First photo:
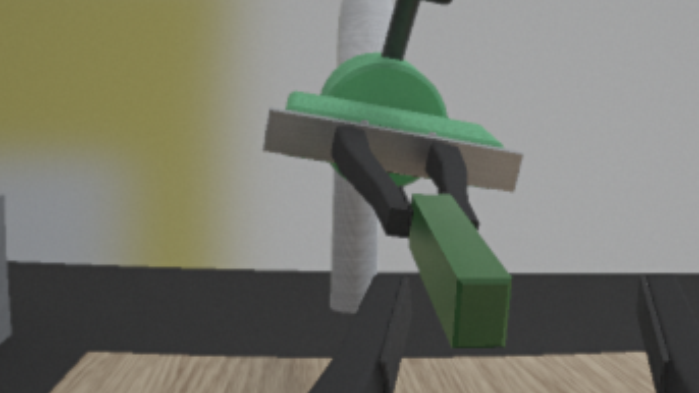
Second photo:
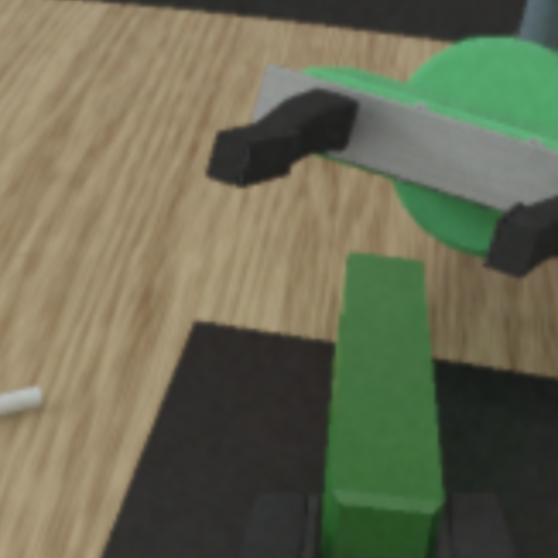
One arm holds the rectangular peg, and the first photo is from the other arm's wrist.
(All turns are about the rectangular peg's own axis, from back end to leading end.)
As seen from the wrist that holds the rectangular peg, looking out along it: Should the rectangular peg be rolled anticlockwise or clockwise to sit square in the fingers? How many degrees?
anticlockwise, 7 degrees
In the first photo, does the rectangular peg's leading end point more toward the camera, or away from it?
toward
